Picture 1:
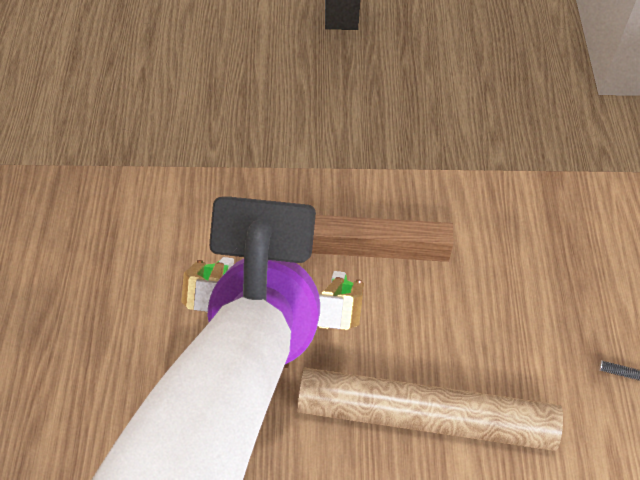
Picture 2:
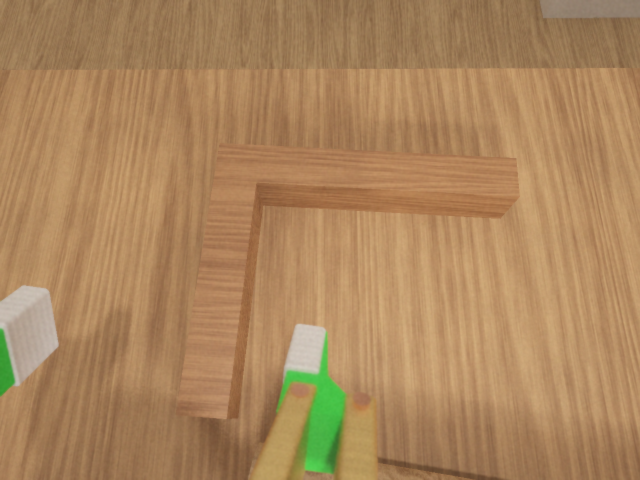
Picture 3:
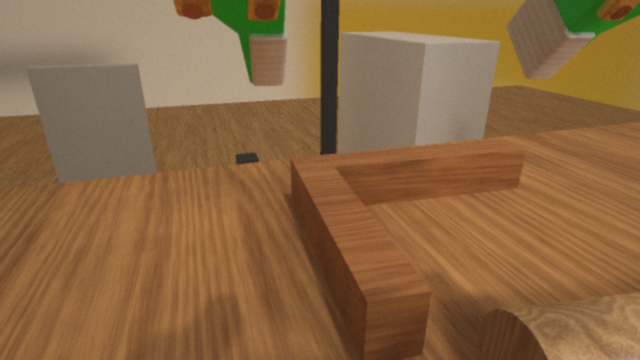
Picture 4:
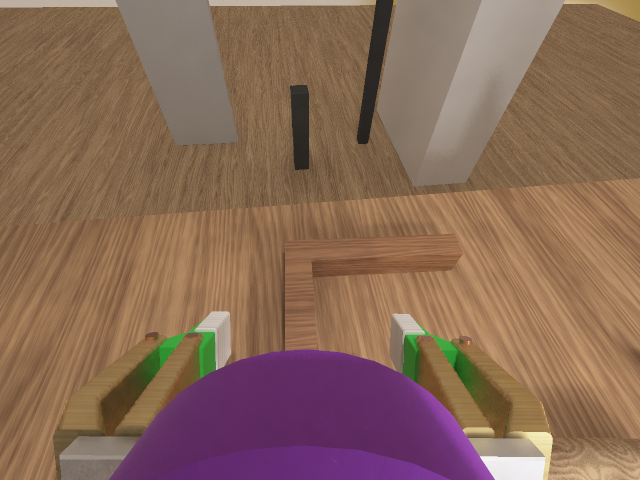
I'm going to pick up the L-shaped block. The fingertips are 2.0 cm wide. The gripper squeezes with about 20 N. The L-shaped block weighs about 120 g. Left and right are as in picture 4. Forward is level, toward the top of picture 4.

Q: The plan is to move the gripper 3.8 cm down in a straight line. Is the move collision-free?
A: Yes.
